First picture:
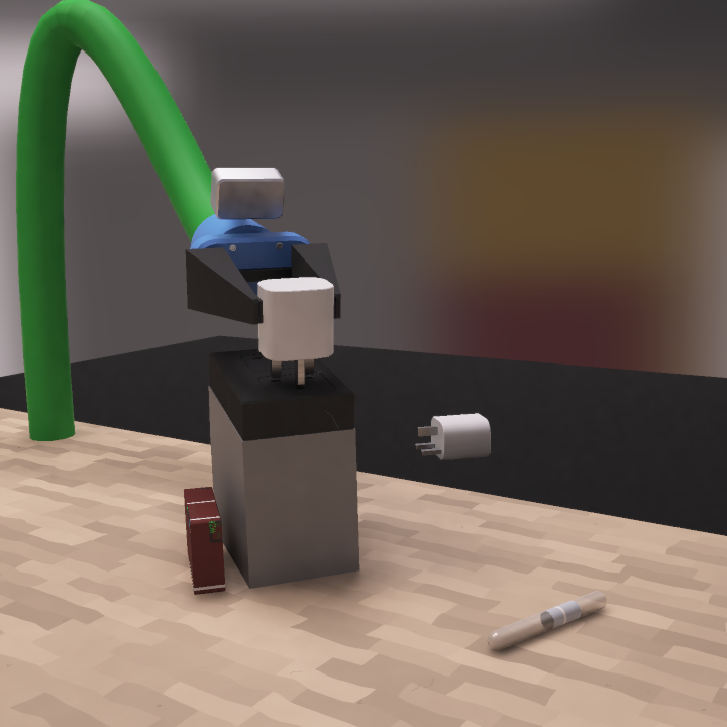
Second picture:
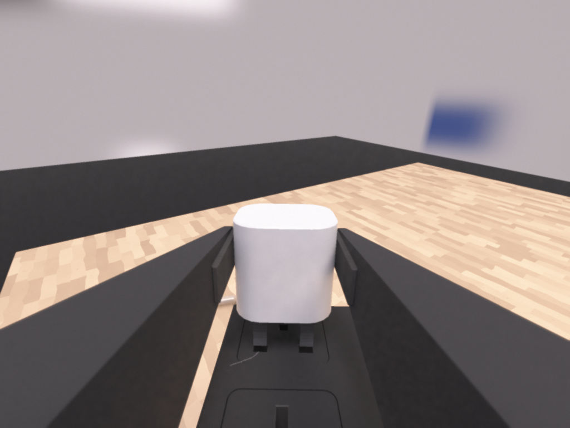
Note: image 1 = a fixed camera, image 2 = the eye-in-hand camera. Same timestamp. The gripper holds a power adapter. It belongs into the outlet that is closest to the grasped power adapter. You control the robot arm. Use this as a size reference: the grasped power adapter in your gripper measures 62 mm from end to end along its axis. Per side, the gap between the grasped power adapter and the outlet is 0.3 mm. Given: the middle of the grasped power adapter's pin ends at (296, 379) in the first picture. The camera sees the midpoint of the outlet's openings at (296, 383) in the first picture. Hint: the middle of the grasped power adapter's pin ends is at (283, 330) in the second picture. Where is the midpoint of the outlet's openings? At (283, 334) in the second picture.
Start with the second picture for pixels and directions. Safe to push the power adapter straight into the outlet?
Yes. It's lined up and straight, so slide it straight in.

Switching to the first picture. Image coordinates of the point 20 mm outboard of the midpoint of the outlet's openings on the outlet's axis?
(296, 353)

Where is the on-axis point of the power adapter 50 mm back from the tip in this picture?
(295, 303)

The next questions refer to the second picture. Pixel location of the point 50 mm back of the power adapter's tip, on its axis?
(285, 239)

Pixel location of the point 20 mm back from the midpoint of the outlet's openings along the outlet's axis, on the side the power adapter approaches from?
(283, 300)

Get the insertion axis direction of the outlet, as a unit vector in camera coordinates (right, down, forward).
[-0.02, 0.96, 0.29]

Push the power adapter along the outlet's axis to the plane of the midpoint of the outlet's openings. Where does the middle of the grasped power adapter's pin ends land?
(283, 334)

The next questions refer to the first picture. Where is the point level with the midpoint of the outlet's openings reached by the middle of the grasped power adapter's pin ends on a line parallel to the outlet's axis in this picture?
(296, 383)
